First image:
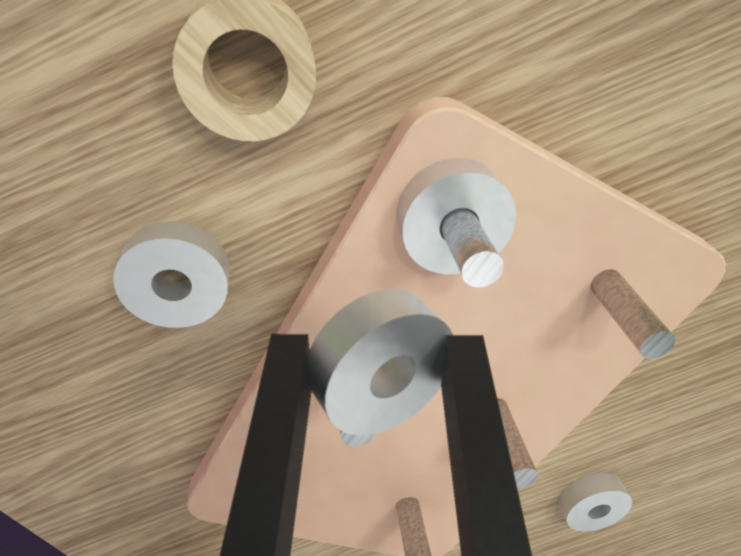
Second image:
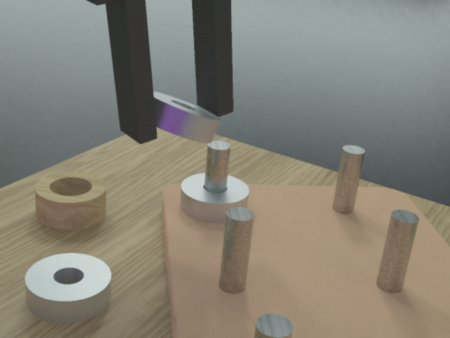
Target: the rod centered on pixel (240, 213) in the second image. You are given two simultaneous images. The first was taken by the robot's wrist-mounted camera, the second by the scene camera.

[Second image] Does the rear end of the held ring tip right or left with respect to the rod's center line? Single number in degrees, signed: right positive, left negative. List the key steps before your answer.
Leading end at (175, 128)
10 mm back along its center line: (184, 104)
If it were straight, that would be at (176, 103)
The difference has a component of 7.5 px right
At about 2.65 px/mm, that's 7.5 / 2.65 = 2.8 mm
Its rear end leans asin(2.8 / 10) = 16° that way, so its leading end points left
=> 16
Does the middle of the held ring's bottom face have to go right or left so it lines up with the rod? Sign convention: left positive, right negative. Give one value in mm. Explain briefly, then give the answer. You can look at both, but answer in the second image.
Leading end at (175, 128), rod at (240, 213)
Gap along the axis ≈ 14.9 mm
Pushed straight on, it lands at (173, 164)
Its miss has a component of 70.7 px left
Scale that way ≈ 2.73 px/mm
Offset = 70.7 / 2.73 = 25.9 mm
=> -25.9
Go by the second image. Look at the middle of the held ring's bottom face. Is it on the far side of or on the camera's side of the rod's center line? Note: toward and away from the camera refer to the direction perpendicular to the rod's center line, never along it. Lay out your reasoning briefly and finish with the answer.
The second image: leading end at (175, 128), rod at (240, 213)
The first image: leading end at (370, 349), rod at (358, 434)
Let g be the gap along the axis, d the offset away from the second image's camera, and s the offset to the right in the second image
s ≈ -25.9 mm
In the second image it looks 29.4 mm out along the axis: 0.88 g + 0.47 d + 0.03 s = 29.4
In the first image it looks -16.6 mm out along the axis: 0.77 g - 0.47 d + 0.43 s = -16.6
Solving: g = 15.0 mm, d = 36.2 mm
=> far side
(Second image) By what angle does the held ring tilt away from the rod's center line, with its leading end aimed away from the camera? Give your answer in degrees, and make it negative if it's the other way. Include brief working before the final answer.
Leading end at (175, 128)
10 mm back along its center line: (184, 104)
If it were straight, that would be at (176, 103)
The difference has a component of 1.9 px away from the camera
At about 0.88 px/mm, that's 1.9 / 0.88 = 2.2 mm
Its rear end leans asin(2.2 / 10) = 13° that way, so its leading end points towards the camera
=> -13
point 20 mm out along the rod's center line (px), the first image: (367, 498)
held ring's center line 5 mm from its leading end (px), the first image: (382, 363)
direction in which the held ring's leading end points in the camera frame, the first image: [-0.48, -0.50, 0.72]
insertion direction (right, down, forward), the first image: [-0.14, -0.57, 0.81]
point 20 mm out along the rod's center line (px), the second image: (246, 160)
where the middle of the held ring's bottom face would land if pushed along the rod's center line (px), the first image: (361, 306)
